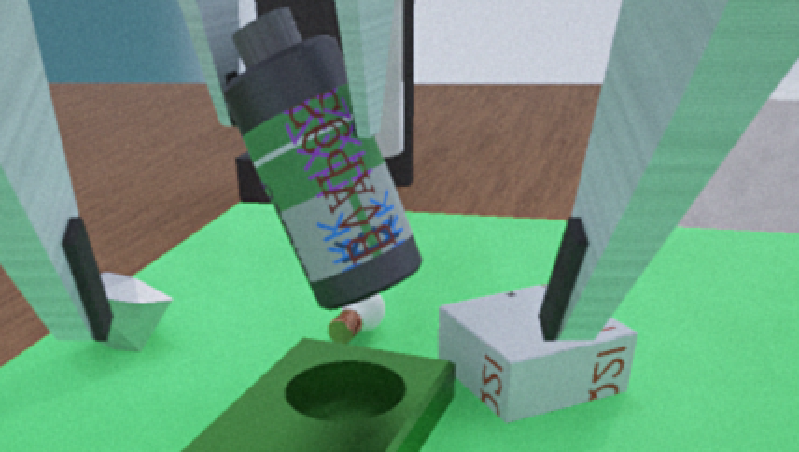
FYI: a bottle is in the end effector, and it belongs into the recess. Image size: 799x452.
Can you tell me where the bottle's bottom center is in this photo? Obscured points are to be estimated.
(372, 287)
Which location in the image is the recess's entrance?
(345, 389)
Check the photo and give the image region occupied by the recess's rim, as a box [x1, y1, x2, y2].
[284, 360, 406, 421]
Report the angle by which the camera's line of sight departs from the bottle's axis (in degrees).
81.2°
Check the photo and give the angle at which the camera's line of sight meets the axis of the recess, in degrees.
60.3°
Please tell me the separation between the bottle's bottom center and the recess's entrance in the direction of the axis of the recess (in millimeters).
30.1 mm
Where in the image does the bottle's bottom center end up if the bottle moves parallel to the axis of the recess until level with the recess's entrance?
(374, 364)
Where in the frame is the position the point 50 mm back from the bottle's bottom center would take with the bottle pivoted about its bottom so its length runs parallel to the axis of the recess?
(369, 136)
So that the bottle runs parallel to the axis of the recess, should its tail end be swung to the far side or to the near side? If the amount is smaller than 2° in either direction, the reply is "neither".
Near side
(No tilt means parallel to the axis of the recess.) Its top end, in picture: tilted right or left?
left
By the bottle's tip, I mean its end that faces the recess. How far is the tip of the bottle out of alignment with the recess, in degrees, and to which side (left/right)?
21.5 degrees, right
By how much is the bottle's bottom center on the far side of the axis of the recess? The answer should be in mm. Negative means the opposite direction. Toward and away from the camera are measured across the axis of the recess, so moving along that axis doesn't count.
17.5
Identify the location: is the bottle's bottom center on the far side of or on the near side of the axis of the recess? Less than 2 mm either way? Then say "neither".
Far side
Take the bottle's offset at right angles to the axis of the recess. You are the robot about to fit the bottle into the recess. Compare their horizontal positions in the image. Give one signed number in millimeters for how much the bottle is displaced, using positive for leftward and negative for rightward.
-10.7 mm
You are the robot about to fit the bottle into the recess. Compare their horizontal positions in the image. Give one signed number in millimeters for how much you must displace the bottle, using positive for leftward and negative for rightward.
+10.7 mm
